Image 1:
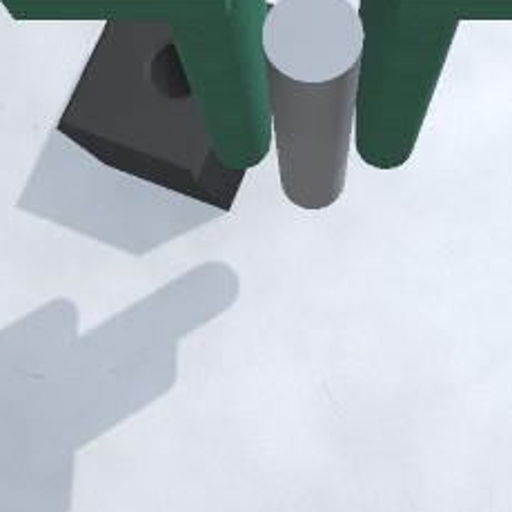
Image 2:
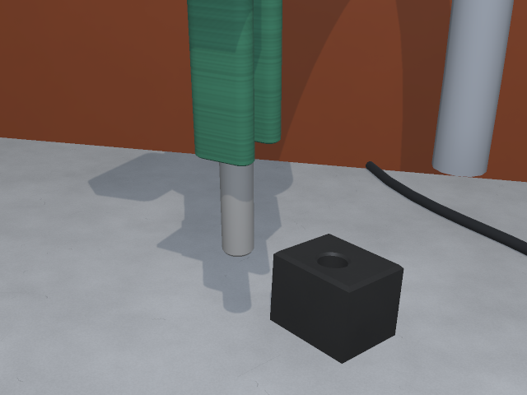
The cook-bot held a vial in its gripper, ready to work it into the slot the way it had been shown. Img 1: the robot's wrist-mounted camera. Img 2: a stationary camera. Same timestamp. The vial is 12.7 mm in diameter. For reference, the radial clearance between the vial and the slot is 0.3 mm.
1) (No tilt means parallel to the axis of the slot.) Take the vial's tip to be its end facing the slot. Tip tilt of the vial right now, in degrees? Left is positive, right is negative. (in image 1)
+7°
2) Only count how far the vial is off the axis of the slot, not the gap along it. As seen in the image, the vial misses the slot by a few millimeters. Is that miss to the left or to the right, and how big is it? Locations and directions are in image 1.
To the right, 31.9 mm
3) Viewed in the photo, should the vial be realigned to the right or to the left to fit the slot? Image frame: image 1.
Left
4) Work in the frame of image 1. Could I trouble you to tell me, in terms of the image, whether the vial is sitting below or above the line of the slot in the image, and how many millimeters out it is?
Below, 29.1 mm
